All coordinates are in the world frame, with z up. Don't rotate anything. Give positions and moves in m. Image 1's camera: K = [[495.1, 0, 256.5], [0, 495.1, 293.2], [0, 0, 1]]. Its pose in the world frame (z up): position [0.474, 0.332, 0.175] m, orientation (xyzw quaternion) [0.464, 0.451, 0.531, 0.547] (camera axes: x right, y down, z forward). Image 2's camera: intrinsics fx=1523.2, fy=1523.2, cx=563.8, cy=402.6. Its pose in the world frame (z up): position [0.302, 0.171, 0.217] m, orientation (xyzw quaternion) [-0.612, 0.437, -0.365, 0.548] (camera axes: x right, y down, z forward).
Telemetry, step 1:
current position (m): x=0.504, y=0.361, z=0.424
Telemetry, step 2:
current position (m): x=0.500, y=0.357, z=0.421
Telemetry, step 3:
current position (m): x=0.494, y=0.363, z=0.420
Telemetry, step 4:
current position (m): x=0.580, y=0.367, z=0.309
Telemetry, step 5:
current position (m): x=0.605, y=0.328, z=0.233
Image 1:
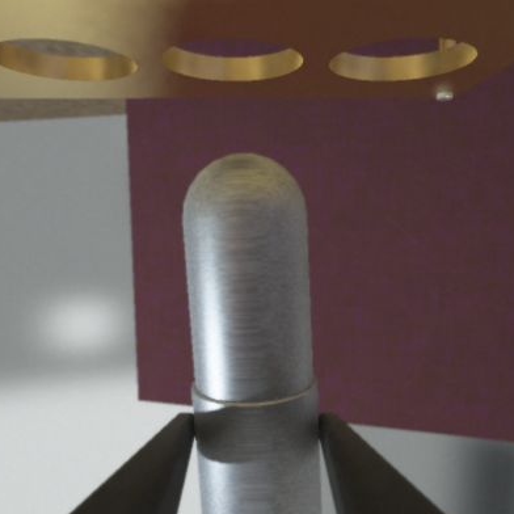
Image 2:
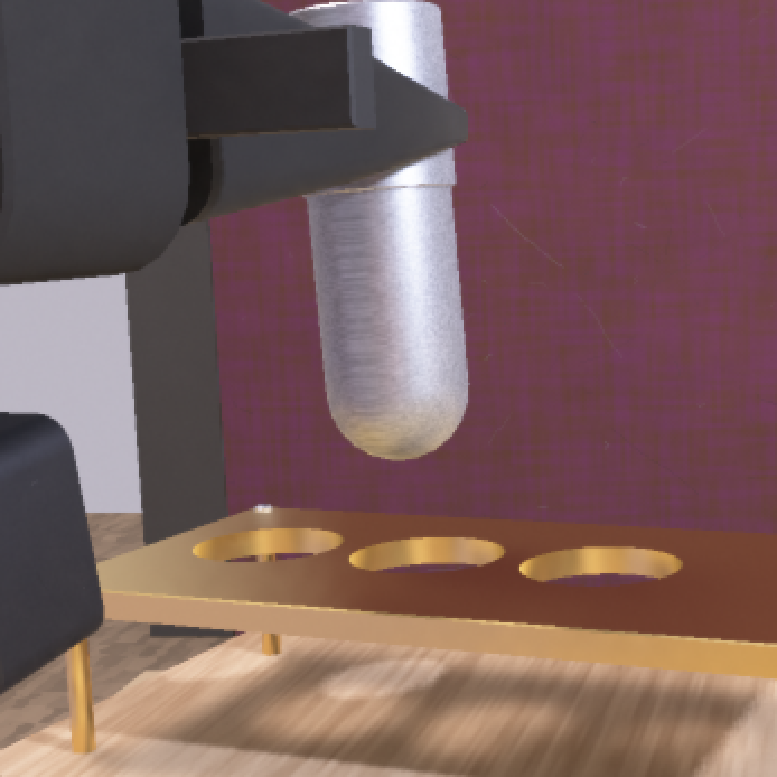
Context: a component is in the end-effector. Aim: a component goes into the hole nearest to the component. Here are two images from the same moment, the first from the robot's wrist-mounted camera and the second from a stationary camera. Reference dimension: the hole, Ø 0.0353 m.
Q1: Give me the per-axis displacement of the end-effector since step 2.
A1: x=0.105, y=-0.029, z=-0.188
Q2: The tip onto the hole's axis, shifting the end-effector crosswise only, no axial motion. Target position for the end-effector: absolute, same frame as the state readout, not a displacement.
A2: x=0.609, y=0.326, z=0.233
